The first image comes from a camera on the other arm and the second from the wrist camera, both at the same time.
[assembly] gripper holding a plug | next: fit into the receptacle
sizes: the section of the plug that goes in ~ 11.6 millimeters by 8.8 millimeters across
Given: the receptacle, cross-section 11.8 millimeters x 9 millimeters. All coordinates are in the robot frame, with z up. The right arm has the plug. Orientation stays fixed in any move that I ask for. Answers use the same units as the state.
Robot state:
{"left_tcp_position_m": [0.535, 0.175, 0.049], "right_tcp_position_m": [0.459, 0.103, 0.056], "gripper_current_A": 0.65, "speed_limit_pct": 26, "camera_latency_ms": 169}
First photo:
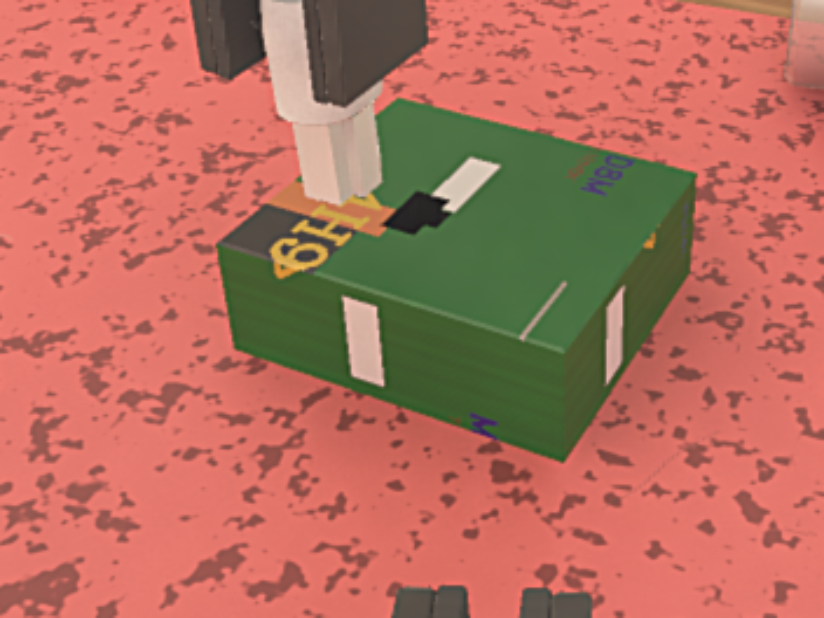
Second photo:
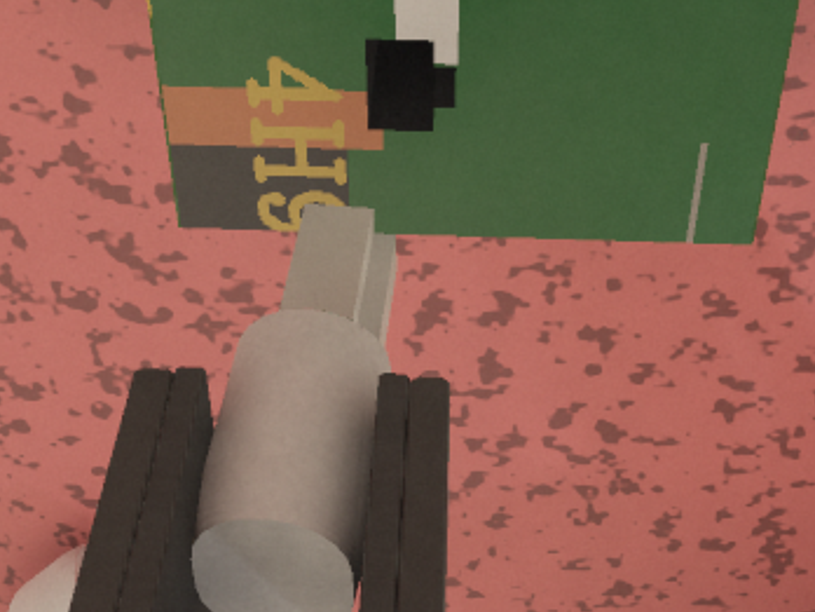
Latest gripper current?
0.65 A
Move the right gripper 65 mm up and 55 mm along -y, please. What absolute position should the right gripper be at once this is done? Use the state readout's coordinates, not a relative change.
[0.459, 0.048, 0.121]
